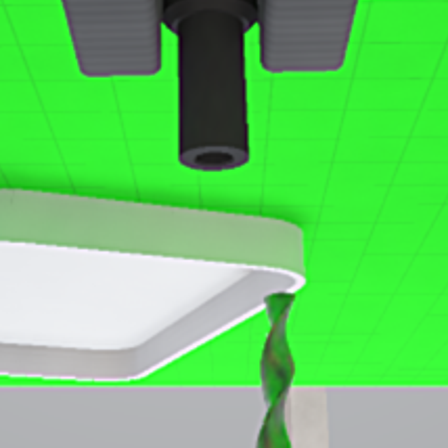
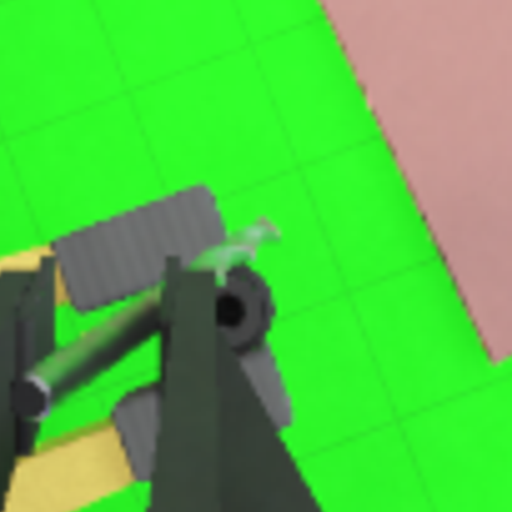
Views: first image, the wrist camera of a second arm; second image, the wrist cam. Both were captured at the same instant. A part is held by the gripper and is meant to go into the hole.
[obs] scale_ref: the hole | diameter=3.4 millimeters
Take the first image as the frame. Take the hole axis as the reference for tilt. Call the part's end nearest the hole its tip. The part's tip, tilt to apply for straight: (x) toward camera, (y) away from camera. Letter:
x
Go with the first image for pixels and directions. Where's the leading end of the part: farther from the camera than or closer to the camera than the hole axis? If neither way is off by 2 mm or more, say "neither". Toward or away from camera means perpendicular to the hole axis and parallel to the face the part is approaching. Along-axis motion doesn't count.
farther
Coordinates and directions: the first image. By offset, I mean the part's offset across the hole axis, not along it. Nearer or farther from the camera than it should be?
farther
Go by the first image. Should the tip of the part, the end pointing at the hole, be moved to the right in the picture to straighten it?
No
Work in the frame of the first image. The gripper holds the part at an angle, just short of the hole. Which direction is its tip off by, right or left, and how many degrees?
Right, 5.2 degrees
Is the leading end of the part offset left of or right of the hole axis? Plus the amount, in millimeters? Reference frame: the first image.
right, 5.5 mm
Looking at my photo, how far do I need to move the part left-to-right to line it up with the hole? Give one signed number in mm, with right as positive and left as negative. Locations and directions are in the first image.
-5.5 mm
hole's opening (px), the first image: (214, 159)
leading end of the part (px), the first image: (280, 297)
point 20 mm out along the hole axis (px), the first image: (220, 391)
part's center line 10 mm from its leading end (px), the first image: (276, 399)
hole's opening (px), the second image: (227, 312)
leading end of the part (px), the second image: (269, 229)
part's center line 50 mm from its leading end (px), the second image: (32, 396)
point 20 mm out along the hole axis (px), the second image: (223, 318)
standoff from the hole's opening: 11.0 mm
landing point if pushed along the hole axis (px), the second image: (268, 232)
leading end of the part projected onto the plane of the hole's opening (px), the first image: (273, 181)
